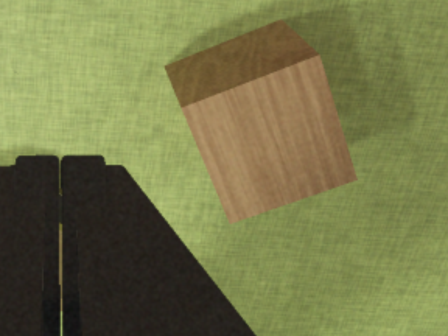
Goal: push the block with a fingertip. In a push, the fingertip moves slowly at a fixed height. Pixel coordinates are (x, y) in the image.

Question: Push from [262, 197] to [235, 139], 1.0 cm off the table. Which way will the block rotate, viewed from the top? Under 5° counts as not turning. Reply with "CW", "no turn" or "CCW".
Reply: CW
